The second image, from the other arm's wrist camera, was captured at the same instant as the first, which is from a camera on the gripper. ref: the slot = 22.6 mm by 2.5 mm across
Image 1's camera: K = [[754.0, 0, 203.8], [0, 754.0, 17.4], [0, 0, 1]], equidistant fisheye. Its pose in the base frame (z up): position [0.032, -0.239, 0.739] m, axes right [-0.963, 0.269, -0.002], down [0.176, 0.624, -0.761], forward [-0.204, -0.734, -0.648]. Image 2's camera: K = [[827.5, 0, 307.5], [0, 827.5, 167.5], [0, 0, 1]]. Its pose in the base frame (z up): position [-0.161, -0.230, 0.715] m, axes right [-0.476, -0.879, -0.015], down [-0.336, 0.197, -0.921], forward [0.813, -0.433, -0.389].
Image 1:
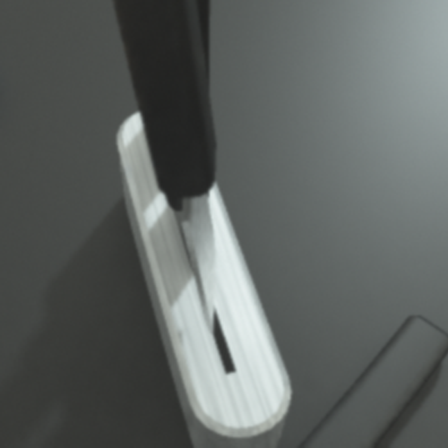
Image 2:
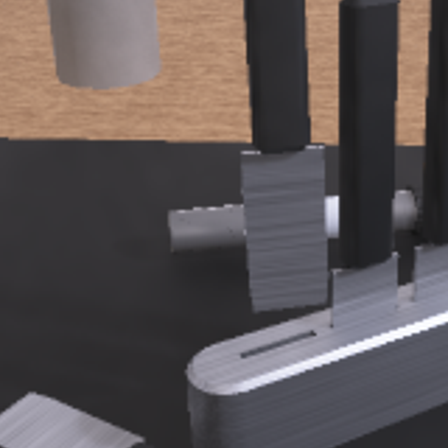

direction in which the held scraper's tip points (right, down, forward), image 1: [0.10, 0.75, 0.65]
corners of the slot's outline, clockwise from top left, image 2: (238, 354), (312, 330), (316, 334), (242, 359)

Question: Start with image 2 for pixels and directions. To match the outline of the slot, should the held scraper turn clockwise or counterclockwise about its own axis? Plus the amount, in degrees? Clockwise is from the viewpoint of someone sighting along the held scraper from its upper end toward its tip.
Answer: counterclockwise, 18°

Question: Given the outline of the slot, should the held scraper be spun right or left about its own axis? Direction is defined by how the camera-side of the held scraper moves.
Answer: right
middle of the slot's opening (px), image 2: (278, 344)
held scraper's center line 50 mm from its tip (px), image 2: (280, 127)
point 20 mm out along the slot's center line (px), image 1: (217, 287)
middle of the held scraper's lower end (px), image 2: (290, 307)
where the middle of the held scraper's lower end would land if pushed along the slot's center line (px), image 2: (291, 340)

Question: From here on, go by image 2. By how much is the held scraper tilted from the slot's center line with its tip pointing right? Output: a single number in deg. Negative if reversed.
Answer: 1
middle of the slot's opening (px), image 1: (216, 329)
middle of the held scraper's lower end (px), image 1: (213, 292)
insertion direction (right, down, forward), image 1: [0.00, 0.76, 0.65]
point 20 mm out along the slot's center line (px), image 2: (276, 280)

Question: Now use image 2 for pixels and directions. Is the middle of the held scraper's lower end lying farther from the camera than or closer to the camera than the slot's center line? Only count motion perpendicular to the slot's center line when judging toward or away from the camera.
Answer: farther

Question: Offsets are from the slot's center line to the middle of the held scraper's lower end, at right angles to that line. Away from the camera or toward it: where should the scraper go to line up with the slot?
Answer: Toward it

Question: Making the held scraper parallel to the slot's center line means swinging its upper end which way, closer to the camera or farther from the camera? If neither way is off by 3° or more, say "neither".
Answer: closer

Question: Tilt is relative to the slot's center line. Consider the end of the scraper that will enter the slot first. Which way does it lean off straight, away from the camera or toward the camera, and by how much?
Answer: Toward the camera, 6°
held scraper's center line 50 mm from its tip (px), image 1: (184, 147)
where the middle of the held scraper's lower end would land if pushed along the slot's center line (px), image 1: (212, 314)

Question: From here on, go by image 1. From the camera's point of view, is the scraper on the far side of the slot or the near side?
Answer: The far side

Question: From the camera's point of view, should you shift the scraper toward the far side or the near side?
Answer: The near side

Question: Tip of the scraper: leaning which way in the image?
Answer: Right
